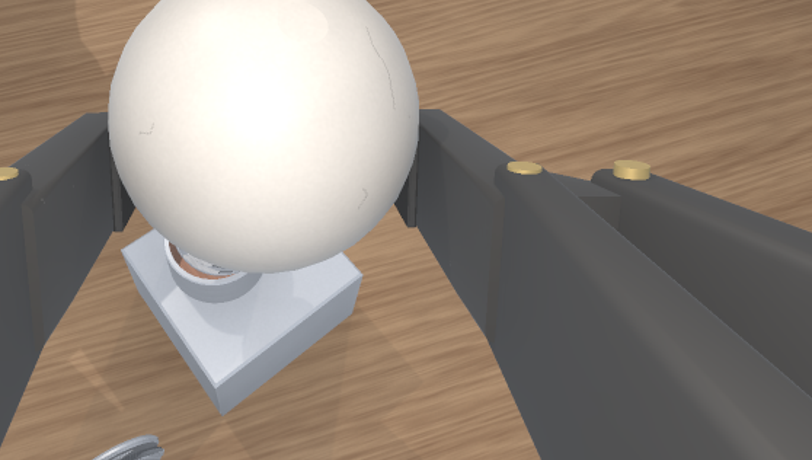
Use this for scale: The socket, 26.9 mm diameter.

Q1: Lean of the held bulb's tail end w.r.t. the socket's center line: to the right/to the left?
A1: Right
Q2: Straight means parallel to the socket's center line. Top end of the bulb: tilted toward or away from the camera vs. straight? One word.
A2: toward
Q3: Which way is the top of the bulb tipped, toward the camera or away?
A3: toward
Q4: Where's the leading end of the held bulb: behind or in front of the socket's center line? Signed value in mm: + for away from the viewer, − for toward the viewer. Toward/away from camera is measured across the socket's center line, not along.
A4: -5.8
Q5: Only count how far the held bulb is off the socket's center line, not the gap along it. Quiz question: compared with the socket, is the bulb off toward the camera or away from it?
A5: Toward it
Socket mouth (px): [214, 235]
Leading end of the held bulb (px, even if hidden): [218, 231]
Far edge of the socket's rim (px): [209, 196]
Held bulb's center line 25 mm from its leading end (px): [234, 192]
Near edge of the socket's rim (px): [220, 278]
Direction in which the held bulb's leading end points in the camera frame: [-0.23, 0.51, 0.83]
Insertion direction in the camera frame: [-0.02, 0.59, 0.81]
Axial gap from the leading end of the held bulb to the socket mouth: 13.5 mm
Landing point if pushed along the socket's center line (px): [221, 253]
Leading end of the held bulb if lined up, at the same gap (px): [211, 213]
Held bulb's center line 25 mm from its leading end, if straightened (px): [212, 184]
